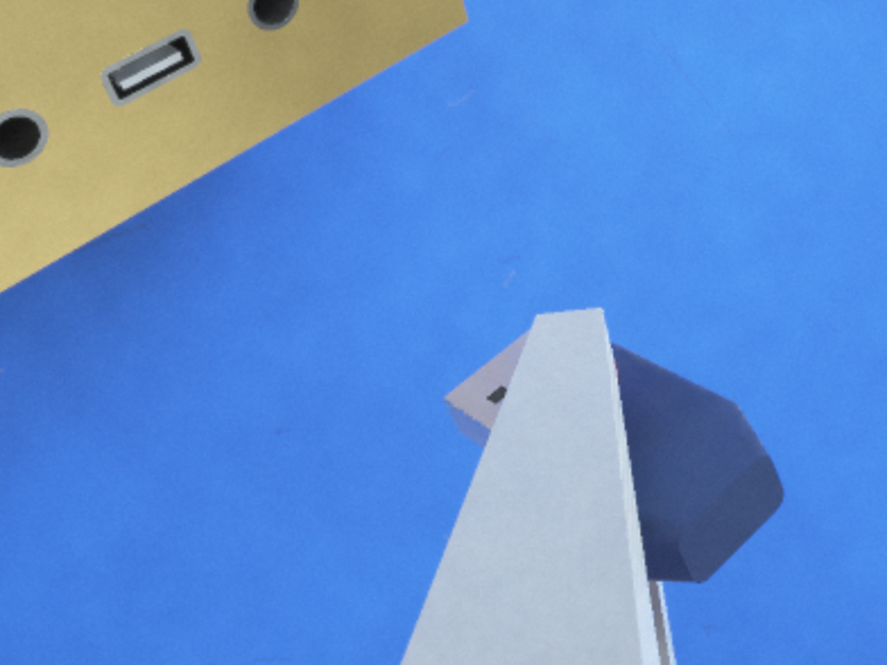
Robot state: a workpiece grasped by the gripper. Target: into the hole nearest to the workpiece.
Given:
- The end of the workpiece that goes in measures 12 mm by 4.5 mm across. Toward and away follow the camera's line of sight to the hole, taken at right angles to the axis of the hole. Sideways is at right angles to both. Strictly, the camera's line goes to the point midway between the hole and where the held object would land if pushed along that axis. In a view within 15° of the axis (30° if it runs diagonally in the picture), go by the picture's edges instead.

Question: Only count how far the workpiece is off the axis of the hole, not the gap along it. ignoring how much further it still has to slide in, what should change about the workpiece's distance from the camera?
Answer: make it farther

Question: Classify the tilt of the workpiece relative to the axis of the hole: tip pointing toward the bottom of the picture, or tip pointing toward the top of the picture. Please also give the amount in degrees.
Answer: down, 5.0°

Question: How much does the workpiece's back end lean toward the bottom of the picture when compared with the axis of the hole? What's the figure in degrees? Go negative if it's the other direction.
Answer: -5.0

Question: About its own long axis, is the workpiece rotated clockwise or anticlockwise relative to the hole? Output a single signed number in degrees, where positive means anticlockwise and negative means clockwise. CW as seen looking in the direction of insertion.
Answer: 1.7

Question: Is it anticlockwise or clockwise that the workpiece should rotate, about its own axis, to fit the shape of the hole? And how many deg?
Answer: clockwise, 1.7°

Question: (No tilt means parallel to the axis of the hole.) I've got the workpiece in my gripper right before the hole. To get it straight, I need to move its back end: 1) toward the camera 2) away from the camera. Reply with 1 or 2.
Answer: 2

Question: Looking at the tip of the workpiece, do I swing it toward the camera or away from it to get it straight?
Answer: Toward

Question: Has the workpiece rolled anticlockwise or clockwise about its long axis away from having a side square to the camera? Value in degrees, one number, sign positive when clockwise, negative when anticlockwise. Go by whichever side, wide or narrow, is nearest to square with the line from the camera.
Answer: 26.2

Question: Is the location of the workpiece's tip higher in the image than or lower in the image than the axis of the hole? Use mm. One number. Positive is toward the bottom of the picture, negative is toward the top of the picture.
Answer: 3

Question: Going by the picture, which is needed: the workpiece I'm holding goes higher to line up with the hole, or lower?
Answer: higher

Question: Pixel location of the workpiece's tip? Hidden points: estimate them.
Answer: (497, 376)

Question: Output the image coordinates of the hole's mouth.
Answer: (151, 67)

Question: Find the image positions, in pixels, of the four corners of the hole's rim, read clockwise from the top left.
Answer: (106, 74), (184, 34), (195, 60), (119, 100)

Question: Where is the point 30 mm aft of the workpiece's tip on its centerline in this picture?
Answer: (690, 492)

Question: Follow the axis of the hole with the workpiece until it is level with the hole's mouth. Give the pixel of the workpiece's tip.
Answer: (130, 77)

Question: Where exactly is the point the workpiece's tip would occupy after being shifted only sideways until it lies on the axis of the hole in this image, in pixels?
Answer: (523, 357)
